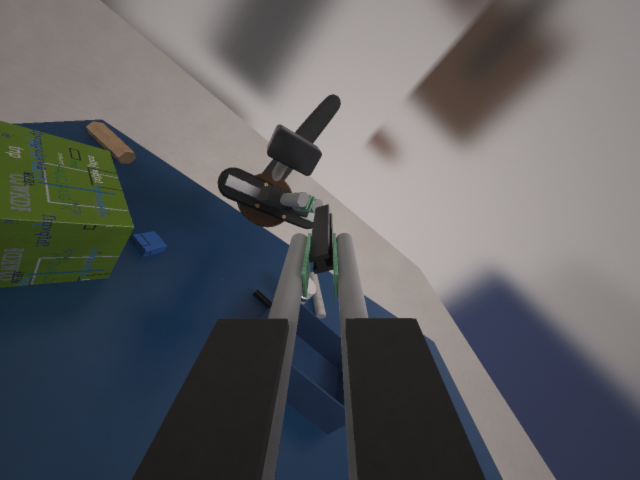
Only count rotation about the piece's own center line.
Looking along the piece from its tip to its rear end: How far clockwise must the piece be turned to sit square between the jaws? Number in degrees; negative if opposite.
-17
